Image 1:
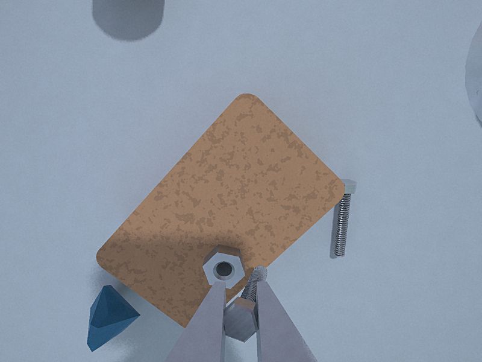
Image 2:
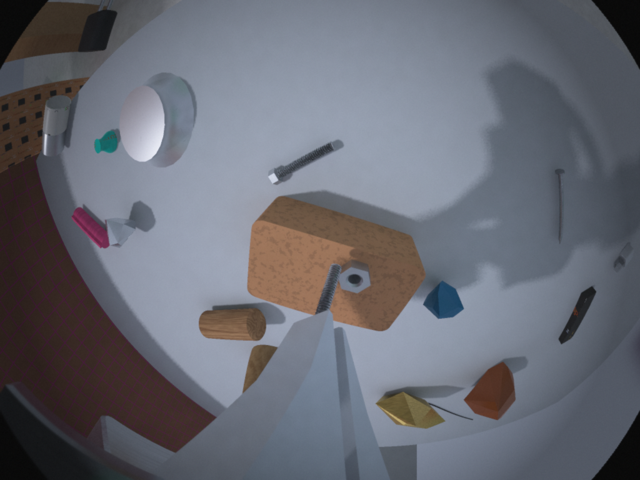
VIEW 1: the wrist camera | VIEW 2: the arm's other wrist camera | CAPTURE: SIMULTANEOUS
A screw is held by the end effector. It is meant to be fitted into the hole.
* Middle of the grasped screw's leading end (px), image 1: (260, 271)
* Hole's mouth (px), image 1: (224, 271)
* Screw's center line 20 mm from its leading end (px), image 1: (251, 293)
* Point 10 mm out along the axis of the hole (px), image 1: (222, 288)
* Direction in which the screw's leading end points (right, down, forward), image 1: [0.20, -0.01, 0.98]
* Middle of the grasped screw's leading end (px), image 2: (336, 266)
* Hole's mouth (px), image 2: (354, 280)
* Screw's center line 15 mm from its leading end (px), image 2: (326, 298)
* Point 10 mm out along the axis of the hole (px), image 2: (353, 296)
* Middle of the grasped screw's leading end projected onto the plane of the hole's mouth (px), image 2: (337, 261)
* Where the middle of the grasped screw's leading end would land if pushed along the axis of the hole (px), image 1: (260, 265)

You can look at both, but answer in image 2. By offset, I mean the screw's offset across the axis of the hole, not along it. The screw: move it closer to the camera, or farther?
Farther

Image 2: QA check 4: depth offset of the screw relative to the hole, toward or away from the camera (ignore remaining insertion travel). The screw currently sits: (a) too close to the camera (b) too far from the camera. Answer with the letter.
a

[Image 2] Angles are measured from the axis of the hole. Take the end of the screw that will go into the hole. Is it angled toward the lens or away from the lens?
Toward the lens

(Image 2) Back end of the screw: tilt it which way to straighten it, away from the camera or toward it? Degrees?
Toward the camera, 18°

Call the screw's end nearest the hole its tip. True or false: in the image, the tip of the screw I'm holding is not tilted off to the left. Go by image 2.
True

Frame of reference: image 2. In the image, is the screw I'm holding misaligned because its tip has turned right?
Yes

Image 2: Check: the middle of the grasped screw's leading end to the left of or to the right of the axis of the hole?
Left

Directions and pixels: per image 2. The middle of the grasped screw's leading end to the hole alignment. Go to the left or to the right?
Right

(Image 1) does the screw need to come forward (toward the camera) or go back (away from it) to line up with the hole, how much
back, 2.3 mm

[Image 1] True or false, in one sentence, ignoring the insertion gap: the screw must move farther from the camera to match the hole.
True, it must move farther from the camera.
